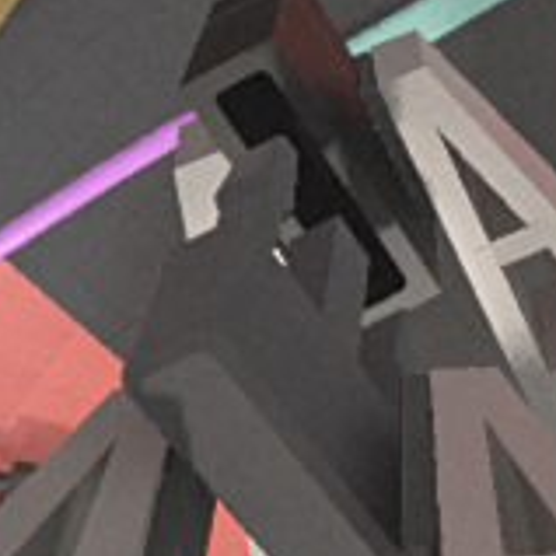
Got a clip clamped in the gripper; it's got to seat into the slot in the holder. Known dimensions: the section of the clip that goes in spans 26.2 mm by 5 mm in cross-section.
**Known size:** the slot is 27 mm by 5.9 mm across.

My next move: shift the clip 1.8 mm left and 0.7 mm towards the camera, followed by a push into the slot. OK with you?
No. Tilt the clip's back end 3° right and 6° towards the camera, pivoting on its leading end. Then make that move, and guide it straight in.
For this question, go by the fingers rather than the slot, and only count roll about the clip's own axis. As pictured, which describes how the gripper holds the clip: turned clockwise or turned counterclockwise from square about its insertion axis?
It's held turned counterclockwise from square.
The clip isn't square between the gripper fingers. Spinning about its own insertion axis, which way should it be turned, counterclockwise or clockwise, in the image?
clockwise
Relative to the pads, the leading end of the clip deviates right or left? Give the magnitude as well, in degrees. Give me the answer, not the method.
Right, 3°
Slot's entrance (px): (314, 194)
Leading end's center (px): (330, 245)
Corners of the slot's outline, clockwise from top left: (210, 96), (265, 65), (412, 286), (360, 314)
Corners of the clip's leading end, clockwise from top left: (233, 158), (282, 133), (420, 326), (373, 348)
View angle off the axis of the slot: 26°
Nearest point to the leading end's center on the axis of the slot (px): (310, 236)
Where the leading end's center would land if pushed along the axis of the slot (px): (333, 202)
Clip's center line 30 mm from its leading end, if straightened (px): (313, 462)
